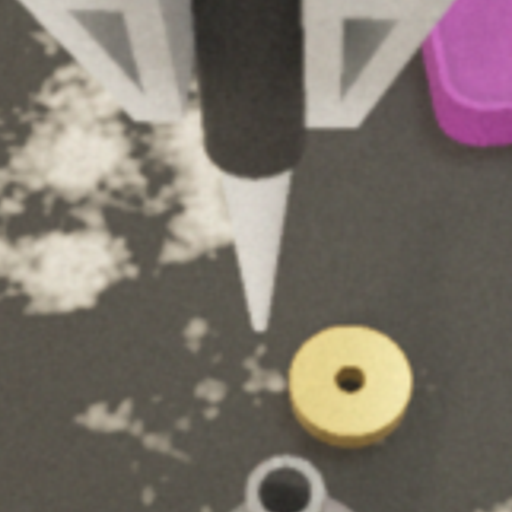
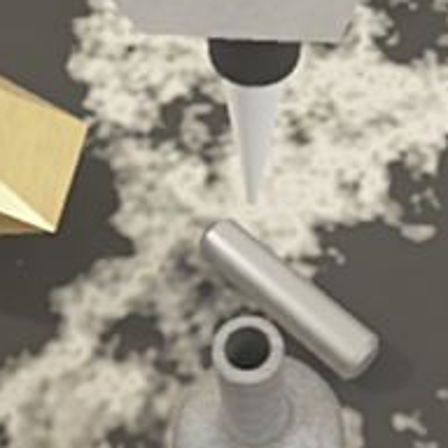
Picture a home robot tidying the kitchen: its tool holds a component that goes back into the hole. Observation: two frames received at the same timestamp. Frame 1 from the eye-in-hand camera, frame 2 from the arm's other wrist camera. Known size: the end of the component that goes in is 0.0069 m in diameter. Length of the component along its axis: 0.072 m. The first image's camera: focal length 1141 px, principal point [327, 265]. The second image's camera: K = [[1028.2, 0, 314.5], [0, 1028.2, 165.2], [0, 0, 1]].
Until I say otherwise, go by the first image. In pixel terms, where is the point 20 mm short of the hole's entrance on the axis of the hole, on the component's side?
[281, 433]
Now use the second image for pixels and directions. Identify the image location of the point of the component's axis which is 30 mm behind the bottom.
[254, 51]
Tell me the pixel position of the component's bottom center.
[252, 200]
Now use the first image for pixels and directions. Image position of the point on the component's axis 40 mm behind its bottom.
[252, 60]
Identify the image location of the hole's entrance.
[285, 491]
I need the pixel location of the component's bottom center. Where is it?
[259, 325]
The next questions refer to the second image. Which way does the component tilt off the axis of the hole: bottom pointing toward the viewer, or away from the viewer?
away
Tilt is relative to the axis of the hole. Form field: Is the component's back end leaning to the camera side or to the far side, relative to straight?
The back end leans 2° to the camera side.
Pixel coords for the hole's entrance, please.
[247, 348]
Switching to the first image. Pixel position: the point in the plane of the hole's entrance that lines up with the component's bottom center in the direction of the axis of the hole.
[272, 473]
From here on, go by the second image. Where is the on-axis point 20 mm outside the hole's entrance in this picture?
[240, 292]
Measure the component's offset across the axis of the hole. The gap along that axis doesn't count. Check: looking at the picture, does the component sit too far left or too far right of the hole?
Too far right
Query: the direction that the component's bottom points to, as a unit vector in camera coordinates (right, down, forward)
[-0.06, 0.51, 0.86]
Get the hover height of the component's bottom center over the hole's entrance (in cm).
4.26 cm
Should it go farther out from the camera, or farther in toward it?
Farther in toward the camera, 1.4 mm.
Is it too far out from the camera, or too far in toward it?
Too far out from the camera, 1.4 mm.
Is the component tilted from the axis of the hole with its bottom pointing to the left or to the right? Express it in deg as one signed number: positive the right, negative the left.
-3
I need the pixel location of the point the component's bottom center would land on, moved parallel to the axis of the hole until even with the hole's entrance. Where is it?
[265, 337]
